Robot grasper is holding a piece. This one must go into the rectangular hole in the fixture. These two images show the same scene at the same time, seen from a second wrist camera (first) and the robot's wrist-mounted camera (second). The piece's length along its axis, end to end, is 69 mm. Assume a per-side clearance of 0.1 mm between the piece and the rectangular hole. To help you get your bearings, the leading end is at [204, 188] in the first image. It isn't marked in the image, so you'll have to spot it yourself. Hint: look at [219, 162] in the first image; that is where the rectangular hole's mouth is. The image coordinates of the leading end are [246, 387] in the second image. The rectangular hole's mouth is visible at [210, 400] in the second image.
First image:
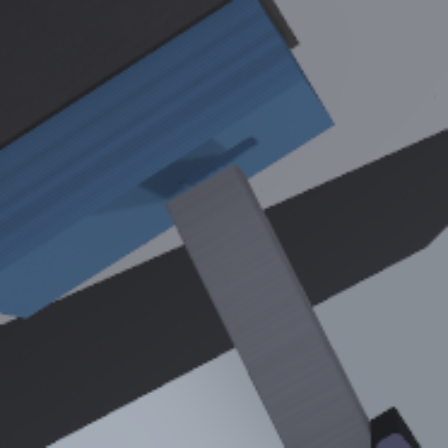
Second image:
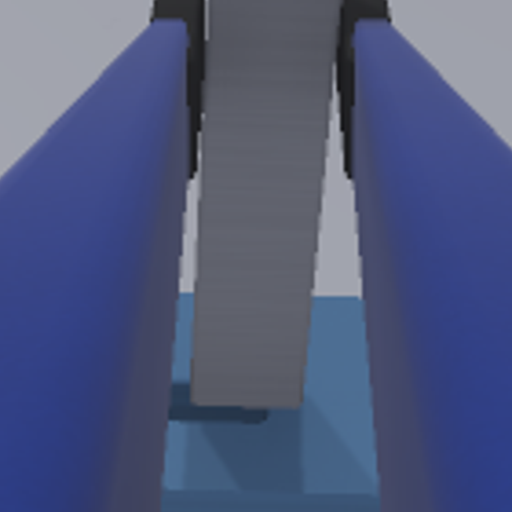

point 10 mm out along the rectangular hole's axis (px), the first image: [251, 216]
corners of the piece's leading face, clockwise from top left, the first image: [163, 204], [234, 163], [244, 171], [175, 211]
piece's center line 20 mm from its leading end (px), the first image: [259, 298]
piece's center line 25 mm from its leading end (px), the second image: [257, 234]
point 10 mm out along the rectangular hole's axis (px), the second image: [208, 338]
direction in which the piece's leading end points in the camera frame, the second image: [-0.05, 0.82, 0.57]
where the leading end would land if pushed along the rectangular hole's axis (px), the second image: [246, 399]
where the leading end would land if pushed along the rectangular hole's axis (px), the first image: [198, 177]

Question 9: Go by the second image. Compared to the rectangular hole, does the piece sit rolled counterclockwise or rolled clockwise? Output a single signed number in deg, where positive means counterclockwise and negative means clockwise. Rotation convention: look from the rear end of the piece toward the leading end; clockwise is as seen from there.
1.8

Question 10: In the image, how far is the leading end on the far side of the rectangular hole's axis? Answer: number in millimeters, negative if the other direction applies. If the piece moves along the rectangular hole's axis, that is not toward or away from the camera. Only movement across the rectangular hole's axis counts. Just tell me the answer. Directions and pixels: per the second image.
0

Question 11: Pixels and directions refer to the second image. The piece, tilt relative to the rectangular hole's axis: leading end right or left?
left

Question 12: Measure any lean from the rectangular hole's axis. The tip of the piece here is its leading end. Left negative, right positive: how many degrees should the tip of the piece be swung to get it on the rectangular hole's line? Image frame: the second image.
2.9°

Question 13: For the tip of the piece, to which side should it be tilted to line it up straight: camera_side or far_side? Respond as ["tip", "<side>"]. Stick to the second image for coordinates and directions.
["tip", "camera_side"]

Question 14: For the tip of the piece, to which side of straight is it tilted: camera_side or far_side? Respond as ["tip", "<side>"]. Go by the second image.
["tip", "far_side"]

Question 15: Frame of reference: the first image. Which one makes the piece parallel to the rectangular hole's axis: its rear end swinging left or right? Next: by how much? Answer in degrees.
3.4° right
